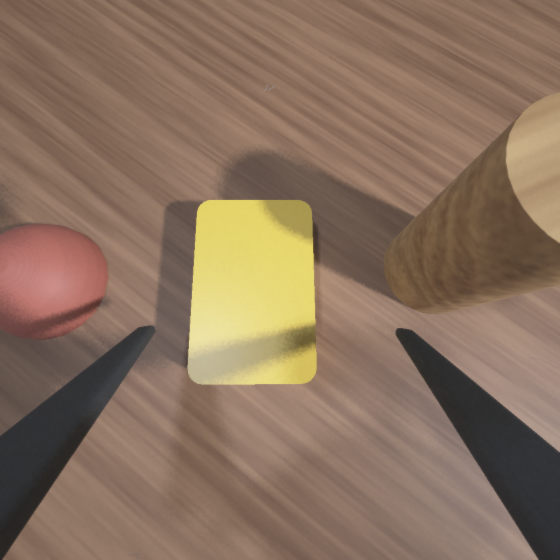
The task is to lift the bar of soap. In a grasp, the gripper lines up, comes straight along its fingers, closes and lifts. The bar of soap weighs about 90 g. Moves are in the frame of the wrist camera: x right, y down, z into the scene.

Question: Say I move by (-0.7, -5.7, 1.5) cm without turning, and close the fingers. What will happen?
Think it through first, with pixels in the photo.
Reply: Open fingertips: (151, 192) and (366, 195)
Their height above the table: 3.8 cm
Way in: clear.
Between the pads: nothing. They close 2.0 cm to the side of it.
Answer: The fingers miss it, and close on air.

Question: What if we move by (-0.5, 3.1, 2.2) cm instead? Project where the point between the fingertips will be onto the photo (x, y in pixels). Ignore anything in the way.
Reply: (266, 389)
